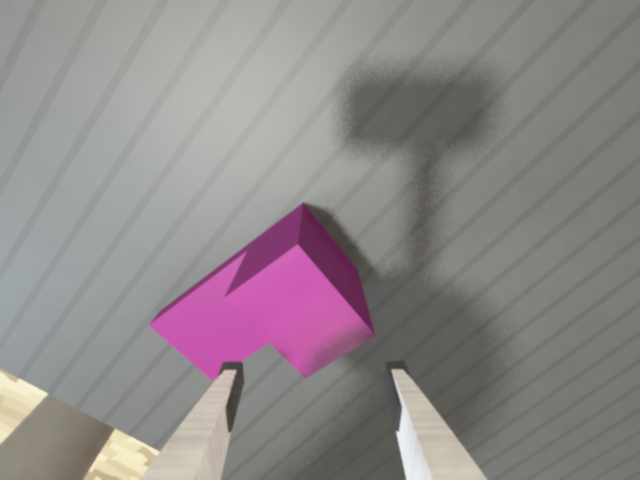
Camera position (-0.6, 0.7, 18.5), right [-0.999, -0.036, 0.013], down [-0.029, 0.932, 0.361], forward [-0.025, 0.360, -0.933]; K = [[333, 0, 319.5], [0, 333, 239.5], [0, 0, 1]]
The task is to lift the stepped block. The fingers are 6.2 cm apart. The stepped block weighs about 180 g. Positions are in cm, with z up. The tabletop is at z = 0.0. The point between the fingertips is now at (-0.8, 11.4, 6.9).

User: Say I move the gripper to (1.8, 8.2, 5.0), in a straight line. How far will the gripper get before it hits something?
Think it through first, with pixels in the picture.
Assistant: Path of the gripper's tip: (314, 372) to (259, 285)
Height above the table: 6.9 cm to 5.0 cm
After 1.3 cm, a finger hits the stepped block at (370, 336).
Answer: About 1.3 cm
